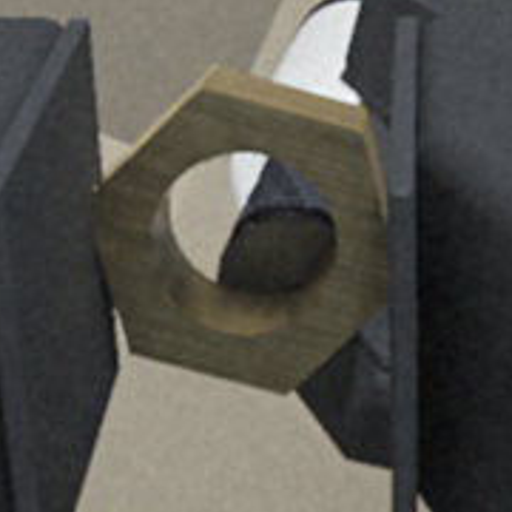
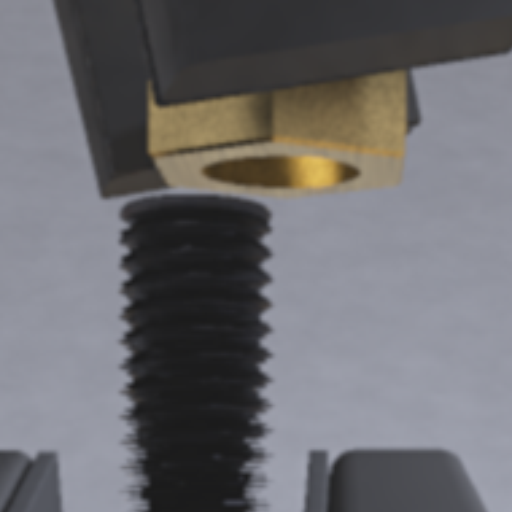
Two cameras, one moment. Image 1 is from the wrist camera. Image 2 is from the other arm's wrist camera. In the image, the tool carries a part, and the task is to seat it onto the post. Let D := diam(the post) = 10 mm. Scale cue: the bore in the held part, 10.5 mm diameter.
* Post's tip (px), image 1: [290, 290]
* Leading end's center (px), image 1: [256, 209]
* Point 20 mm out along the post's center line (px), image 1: [260, 396]
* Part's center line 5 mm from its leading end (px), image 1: [249, 229]
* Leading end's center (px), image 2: [280, 172]
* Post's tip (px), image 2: [195, 208]
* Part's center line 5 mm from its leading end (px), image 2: [280, 94]
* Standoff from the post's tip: 3.0 mm
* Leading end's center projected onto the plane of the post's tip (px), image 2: [280, 219]
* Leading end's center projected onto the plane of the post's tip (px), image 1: [260, 198]
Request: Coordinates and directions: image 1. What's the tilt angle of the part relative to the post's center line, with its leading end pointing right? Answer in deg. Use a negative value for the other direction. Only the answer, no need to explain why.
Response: -1
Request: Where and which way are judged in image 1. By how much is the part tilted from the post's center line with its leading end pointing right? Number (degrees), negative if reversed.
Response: -1
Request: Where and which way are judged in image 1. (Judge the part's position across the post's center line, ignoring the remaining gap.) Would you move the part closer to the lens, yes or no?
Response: No
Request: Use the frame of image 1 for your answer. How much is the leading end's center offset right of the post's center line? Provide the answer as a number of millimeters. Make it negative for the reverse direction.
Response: -3.7
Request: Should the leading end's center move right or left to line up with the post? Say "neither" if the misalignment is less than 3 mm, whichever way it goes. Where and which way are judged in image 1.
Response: Right
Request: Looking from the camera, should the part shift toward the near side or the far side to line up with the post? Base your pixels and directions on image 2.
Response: Near side
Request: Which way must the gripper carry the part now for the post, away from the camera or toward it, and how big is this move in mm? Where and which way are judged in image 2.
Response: Toward the camera, 3.0 mm.
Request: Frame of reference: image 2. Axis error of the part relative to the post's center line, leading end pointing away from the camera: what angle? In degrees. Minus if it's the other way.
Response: 1
